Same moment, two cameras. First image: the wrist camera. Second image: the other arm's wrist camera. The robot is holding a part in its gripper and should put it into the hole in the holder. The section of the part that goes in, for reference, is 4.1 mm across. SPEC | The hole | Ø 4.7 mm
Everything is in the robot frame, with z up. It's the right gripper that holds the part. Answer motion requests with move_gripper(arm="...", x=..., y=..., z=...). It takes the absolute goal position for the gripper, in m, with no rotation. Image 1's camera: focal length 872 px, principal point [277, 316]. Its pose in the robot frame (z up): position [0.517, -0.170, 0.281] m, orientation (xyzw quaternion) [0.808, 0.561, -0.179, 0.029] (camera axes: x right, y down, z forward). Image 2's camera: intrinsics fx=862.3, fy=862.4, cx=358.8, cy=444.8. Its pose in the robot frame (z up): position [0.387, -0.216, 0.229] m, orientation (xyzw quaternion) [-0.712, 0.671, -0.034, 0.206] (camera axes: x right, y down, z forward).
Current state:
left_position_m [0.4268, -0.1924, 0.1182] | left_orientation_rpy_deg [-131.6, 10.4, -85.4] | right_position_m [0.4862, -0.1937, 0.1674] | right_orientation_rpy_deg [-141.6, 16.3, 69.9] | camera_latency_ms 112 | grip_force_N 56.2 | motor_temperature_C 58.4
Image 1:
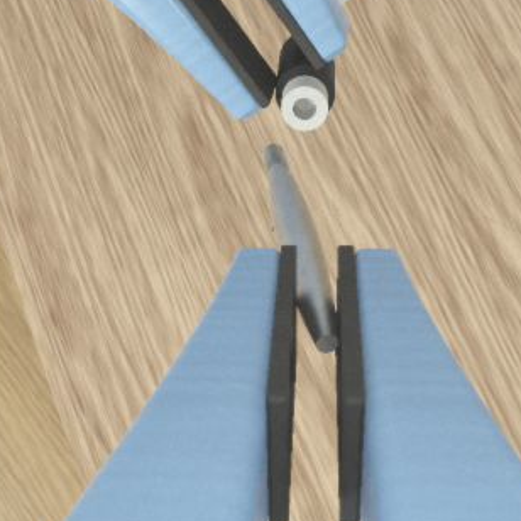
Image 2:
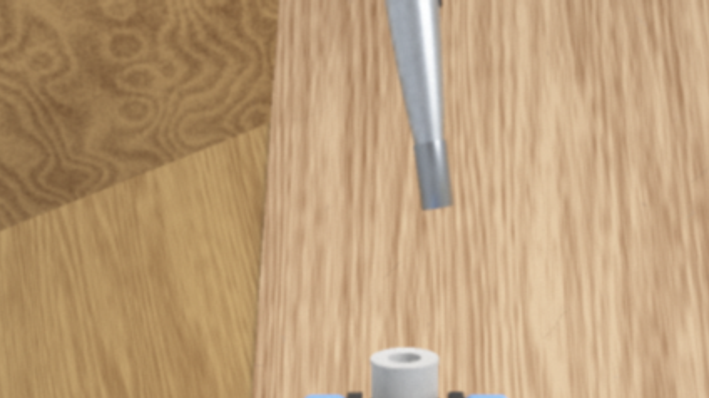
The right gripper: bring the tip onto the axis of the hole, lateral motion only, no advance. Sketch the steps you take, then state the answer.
Now at [0.4862, -0.1937, 0.1674]
Move by [0.0017, 0.0047, -0.0015]
x: 0.4862 + 0.0017 = 0.4879
y: -0.1937 + 0.0047 = -0.1890
z: 0.1674 - 0.0015 = 0.1659
Answer: move_gripper(arm="right", x=0.4879, y=-0.1890, z=0.1659)
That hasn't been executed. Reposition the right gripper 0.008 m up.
move_gripper(arm="right", x=0.4862, y=-0.1937, z=0.1754)
